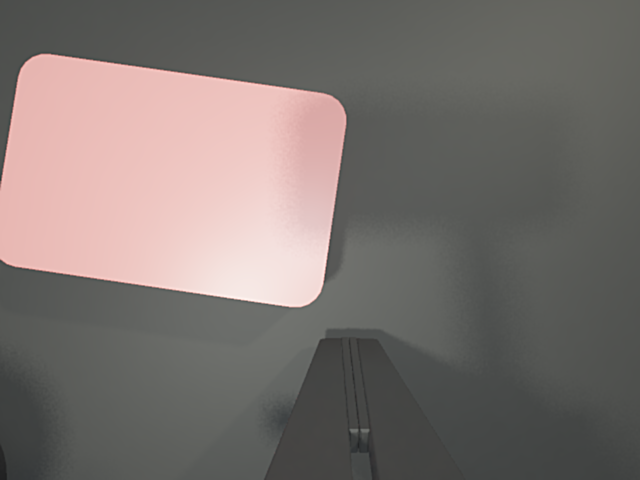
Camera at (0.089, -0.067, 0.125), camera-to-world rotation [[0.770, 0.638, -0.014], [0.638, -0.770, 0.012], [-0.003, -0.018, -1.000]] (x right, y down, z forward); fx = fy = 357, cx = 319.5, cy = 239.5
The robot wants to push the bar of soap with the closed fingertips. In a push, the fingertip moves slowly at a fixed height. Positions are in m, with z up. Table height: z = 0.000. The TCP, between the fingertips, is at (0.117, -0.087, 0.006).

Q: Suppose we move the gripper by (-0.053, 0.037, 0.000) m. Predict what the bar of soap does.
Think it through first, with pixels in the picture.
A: The push goes from (348, 345) to (297, 158).
In the picture, it goes mostly up.
The center of mass is at (187, 187). Projected to the push's height, it's at (196, 191).
The push's line passes right of the center of mass.
Pushing up, right of the center of mass, turns it counterclockwise.
Answer: It slides, and turns counterclockwise by about 30° (seen from above).
